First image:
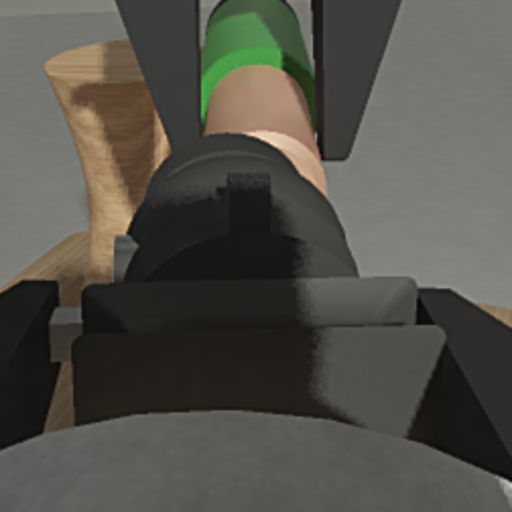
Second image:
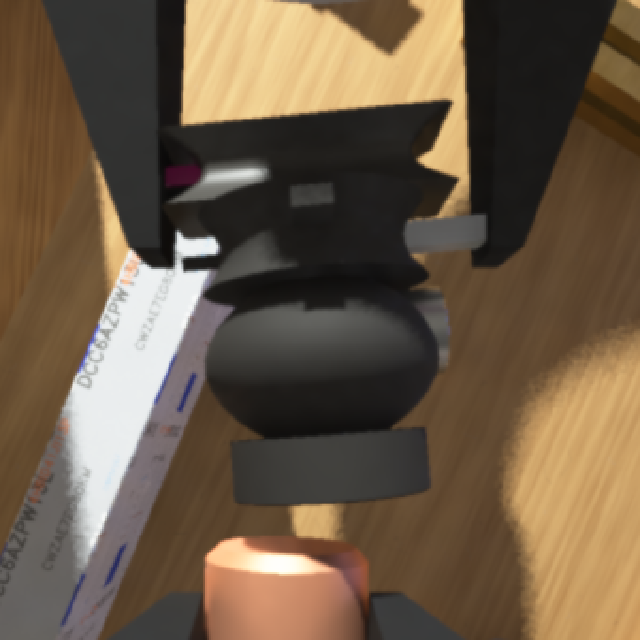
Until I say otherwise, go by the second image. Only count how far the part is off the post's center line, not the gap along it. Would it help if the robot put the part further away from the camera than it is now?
Yes
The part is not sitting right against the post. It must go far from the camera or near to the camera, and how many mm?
Far from the camera, by 1 mm.
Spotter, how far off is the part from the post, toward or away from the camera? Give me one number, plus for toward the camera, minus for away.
+1 mm
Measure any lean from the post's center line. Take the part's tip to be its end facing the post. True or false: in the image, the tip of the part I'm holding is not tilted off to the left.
True
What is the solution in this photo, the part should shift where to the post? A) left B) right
A
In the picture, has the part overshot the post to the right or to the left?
It has overshot to the right.
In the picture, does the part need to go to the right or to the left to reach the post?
It needs to go to the left.
